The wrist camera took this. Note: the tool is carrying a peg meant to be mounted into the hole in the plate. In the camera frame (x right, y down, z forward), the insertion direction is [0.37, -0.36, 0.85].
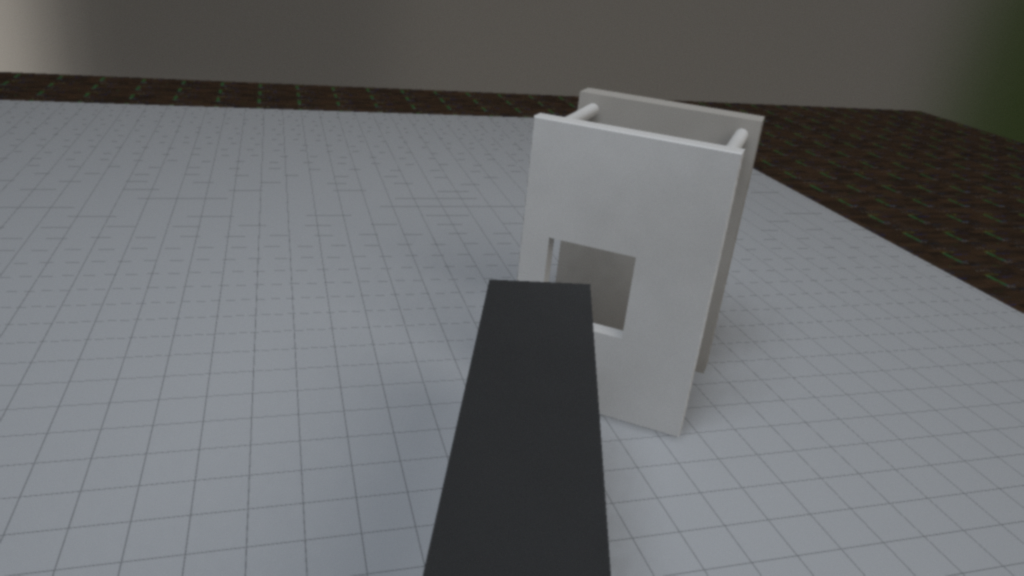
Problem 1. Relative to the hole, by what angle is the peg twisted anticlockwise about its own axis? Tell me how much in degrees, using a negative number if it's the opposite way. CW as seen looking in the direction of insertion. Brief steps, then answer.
Across its leading end, its midline runs from (488, 324) to (587, 329)
Matched to the hole, that would run from (489, 321) to (586, 332)
So it's rolled about 4° anticlockwise
=> 4

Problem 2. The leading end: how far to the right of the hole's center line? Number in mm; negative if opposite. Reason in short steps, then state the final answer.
Leading end at (537, 326), hole at (585, 288)
Gap along the axis ≈ 39.4 mm
Pushed straight in, it lands at (575, 282)
Its miss has a component of 10.4 px to the left
Scale that way ≈ 2.71 px/mm
Offset = 10.4 / 2.71 = 3.8 mm
=> -3.8

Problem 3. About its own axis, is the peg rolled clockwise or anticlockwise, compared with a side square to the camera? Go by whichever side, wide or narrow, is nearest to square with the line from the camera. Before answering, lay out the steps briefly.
Across its leading end, its midline runs from (488, 324) to (587, 329)
Square to the camera, that would run from (488, 323) to (586, 330)
So it's rolled about 2° anticlockwise
=> anticlockwise

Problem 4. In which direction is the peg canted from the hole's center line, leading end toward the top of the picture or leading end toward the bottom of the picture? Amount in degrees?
up, 2°

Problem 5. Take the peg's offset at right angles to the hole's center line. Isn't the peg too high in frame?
Yes

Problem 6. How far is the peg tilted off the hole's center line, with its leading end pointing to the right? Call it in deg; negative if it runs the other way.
-18

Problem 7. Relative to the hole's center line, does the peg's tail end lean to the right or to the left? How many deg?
right, 18°
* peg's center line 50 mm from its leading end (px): (531, 415)
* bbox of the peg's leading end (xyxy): [488, 279, 590, 371]
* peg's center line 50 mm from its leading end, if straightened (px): (471, 403)
